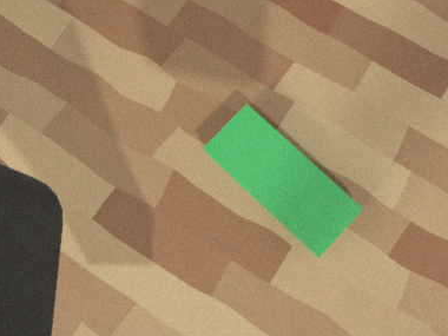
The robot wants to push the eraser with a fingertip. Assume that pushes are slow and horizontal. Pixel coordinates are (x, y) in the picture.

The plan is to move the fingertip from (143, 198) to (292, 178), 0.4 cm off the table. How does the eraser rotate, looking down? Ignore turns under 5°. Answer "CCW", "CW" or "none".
CW
